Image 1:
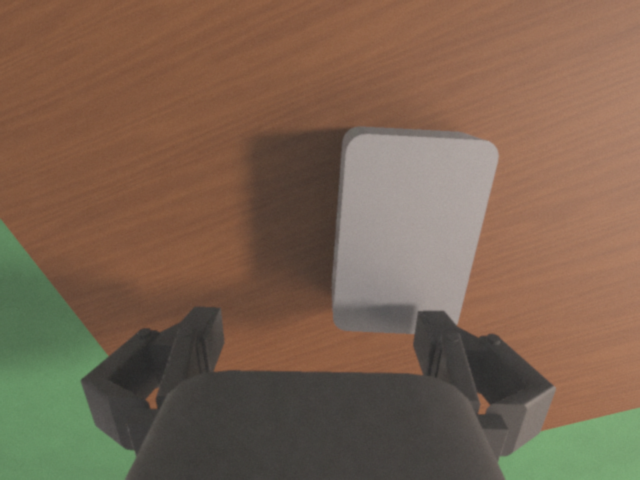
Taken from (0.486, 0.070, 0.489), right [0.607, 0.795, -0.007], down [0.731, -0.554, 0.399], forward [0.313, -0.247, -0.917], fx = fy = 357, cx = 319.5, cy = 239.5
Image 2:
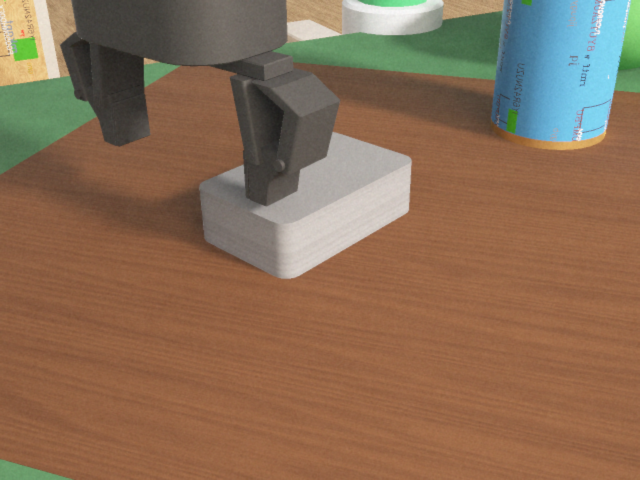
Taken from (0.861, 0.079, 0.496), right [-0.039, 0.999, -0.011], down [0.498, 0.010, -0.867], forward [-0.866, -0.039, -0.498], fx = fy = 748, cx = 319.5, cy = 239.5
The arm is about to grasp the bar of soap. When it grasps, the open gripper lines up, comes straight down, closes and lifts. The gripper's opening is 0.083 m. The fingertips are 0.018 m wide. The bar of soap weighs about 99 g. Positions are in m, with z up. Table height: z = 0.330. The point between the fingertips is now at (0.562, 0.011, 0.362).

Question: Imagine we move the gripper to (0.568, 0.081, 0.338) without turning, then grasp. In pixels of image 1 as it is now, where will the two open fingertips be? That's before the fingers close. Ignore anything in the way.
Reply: (359, 223) and (543, 226)

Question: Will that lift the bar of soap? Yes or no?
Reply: No

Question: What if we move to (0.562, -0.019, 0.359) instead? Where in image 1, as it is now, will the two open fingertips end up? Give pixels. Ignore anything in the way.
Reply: (178, 352) and (358, 355)

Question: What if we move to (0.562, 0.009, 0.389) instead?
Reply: (201, 372) and (429, 376)

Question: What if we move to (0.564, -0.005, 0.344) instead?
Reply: (211, 320) and (380, 323)
